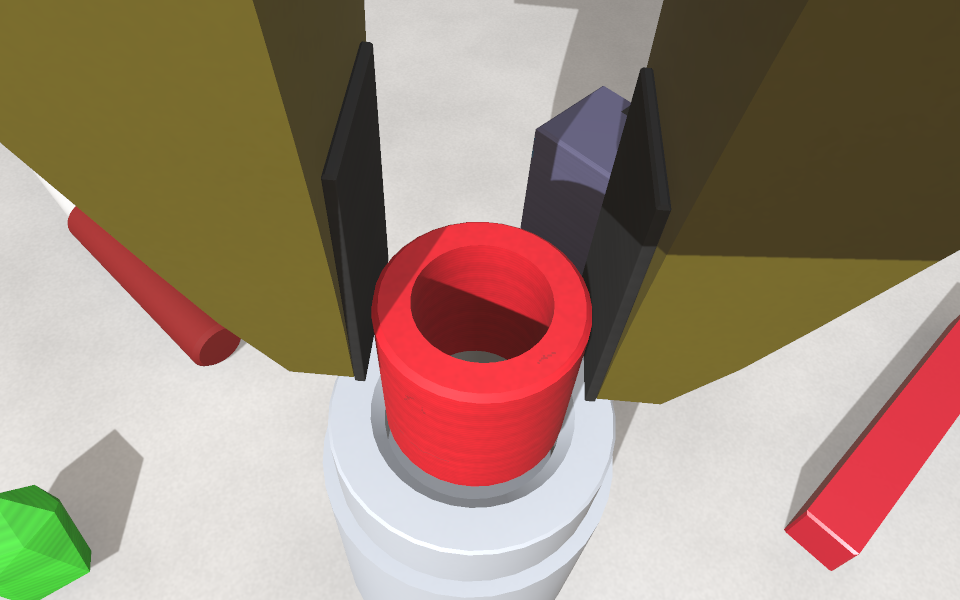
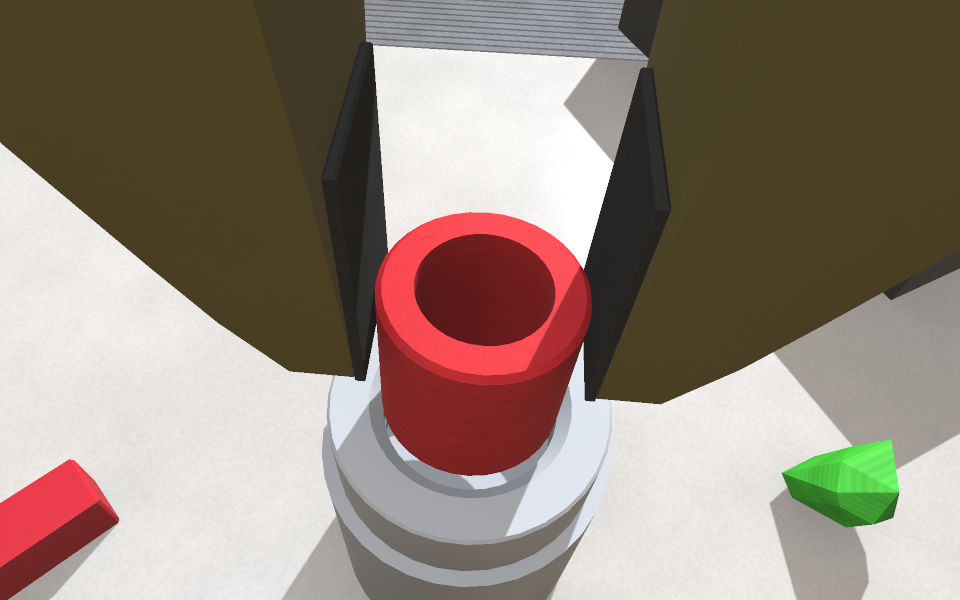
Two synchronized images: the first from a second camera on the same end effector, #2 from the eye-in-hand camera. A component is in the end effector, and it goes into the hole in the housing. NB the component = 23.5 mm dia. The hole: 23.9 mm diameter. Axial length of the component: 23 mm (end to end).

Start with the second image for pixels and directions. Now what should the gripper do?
It's lined up and straight, so slide it straight in.
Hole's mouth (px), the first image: (473, 407)
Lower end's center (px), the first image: (475, 400)
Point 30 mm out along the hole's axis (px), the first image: (488, 266)
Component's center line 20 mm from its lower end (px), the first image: (481, 315)
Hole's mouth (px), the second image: (471, 399)
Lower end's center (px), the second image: (471, 392)
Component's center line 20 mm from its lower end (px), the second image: (483, 301)
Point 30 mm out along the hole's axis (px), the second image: (485, 259)
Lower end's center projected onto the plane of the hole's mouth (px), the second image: (470, 399)
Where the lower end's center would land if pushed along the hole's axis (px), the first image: (474, 407)

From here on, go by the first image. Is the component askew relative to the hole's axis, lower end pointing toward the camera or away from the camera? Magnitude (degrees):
Away, 1°
